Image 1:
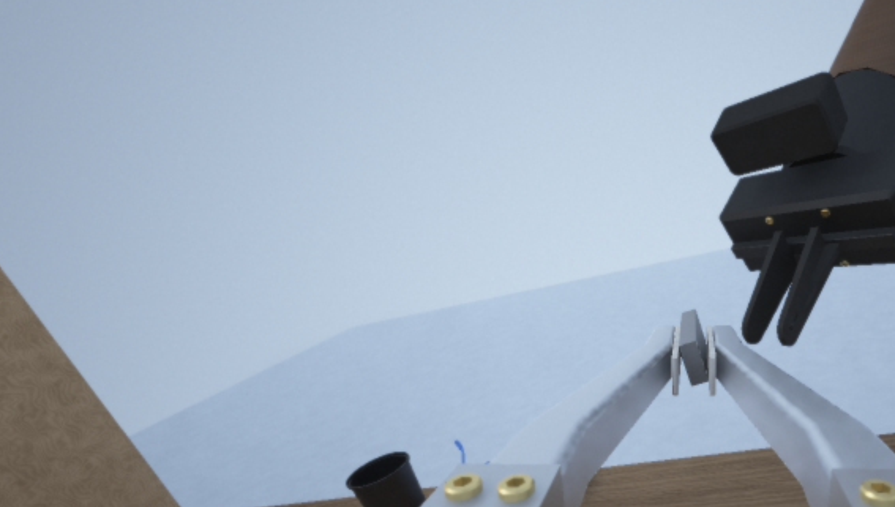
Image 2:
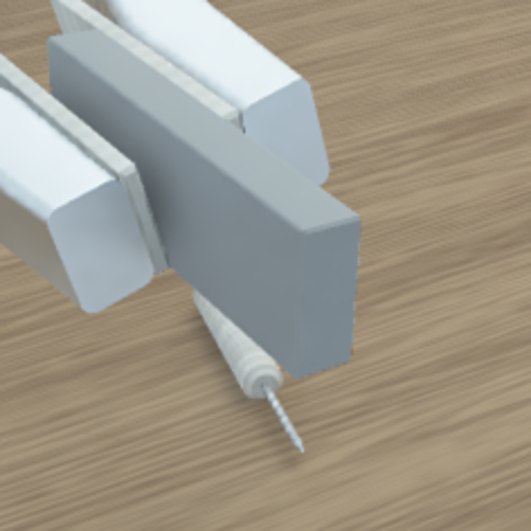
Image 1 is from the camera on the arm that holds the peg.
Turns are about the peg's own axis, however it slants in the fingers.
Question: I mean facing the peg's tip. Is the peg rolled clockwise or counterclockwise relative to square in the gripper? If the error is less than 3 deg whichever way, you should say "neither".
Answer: Clockwise
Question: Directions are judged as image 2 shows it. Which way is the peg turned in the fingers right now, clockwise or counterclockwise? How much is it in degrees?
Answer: Clockwise, 17.2 deg
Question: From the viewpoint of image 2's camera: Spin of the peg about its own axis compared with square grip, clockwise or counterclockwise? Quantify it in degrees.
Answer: Clockwise, 17.2 deg
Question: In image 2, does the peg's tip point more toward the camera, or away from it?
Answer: Toward
